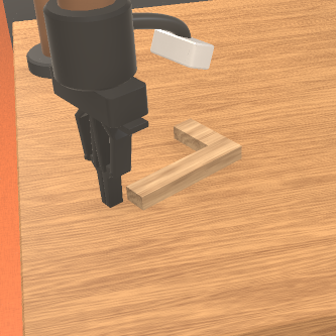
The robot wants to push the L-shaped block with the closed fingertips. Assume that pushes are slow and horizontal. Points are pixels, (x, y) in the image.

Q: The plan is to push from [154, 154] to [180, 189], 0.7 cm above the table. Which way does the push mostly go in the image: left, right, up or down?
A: down

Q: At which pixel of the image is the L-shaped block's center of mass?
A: [190, 160]

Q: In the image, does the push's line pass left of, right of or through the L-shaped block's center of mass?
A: Left of it

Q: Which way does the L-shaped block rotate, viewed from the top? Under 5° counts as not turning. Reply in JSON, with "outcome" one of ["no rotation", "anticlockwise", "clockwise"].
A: {"outcome": "anticlockwise"}
